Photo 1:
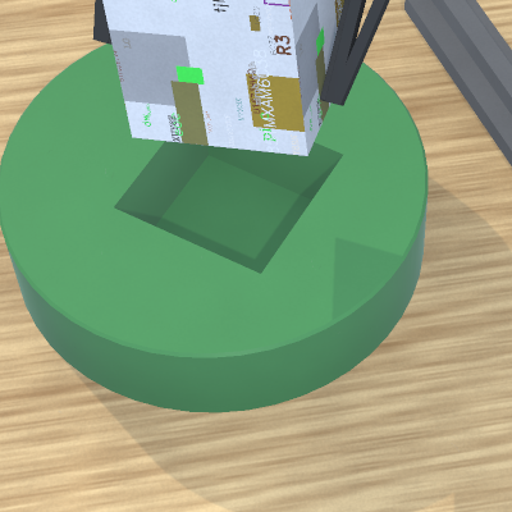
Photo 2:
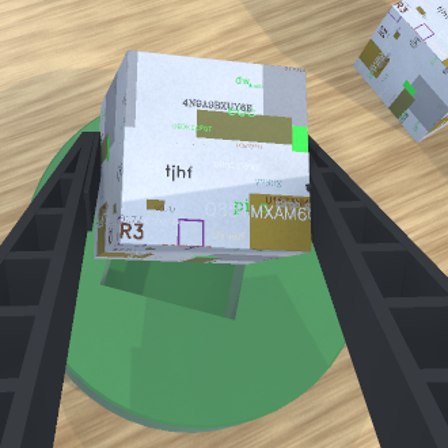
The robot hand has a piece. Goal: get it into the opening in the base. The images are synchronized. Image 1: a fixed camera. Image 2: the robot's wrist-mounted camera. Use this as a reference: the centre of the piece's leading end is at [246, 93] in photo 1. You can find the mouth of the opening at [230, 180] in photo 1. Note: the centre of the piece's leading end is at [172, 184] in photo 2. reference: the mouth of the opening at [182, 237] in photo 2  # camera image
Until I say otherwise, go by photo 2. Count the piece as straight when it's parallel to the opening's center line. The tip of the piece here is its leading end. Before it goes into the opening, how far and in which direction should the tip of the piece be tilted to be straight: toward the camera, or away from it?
9° toward the camera
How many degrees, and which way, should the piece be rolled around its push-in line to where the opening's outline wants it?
14° clockwise.
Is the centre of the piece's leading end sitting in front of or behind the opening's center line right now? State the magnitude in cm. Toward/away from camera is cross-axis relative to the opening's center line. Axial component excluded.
behind, 0.04 cm
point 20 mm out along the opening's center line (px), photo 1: [225, 136]
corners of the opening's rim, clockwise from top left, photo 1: [201, 94], [343, 154], [260, 273], [113, 207]
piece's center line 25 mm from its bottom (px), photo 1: [234, 12]
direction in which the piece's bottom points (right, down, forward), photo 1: [0.06, 0.70, 0.71]
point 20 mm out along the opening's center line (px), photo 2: [189, 219]
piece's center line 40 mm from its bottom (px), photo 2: [209, 157]
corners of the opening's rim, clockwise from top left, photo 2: [135, 161], [258, 193], [234, 320], [99, 284]
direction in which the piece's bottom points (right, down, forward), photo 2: [-0.23, 0.26, 0.94]
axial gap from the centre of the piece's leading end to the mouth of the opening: 4.40 cm
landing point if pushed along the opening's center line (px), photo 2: [160, 228]
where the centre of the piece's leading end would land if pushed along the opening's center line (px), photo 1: [254, 194]
